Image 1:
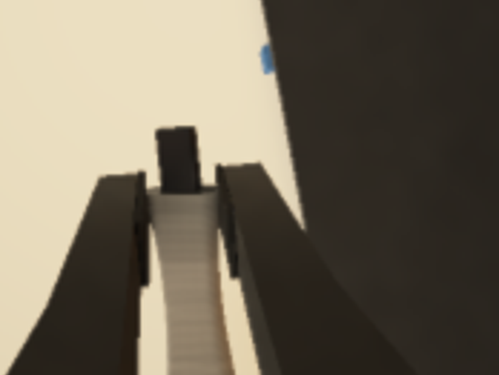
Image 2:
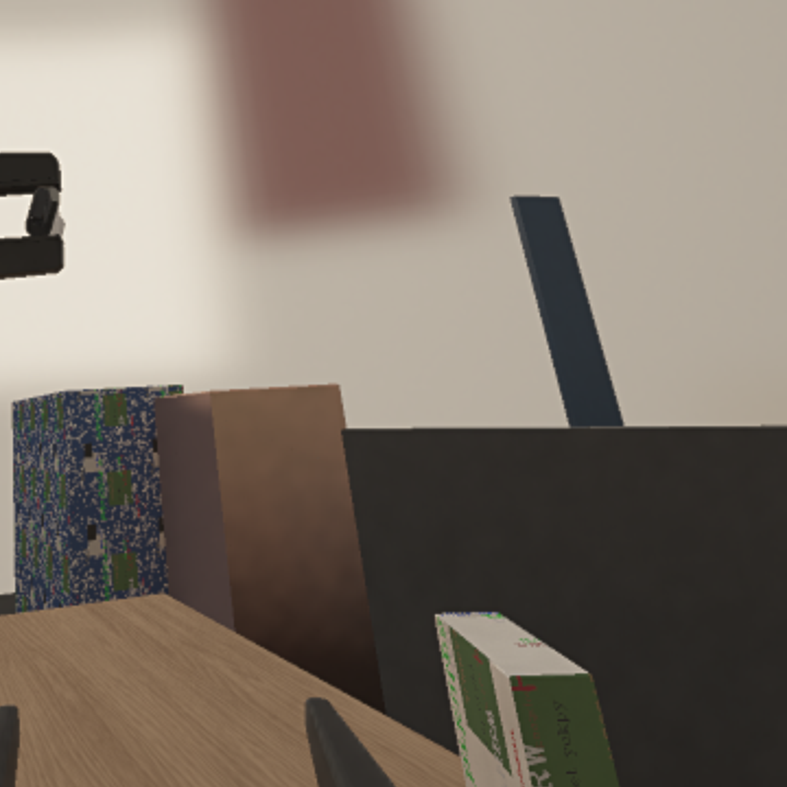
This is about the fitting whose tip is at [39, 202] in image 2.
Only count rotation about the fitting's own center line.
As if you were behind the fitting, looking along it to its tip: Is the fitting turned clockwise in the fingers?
no
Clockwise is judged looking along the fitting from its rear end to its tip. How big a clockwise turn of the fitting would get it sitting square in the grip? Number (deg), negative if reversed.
18
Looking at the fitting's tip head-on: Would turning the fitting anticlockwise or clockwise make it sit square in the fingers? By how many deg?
anticlockwise, 18°
